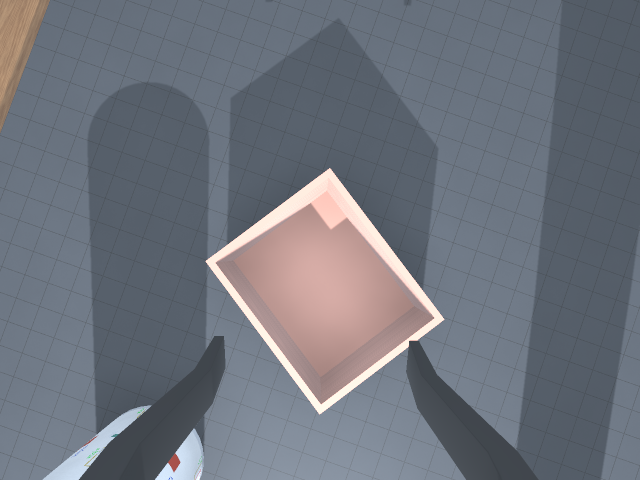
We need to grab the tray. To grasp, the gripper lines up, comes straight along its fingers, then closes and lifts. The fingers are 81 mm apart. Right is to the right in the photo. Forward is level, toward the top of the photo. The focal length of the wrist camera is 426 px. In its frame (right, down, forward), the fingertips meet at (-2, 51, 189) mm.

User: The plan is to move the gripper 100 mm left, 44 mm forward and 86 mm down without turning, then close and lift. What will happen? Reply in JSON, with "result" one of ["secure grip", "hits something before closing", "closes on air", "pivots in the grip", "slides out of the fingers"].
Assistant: {"result": "hits something before closing"}
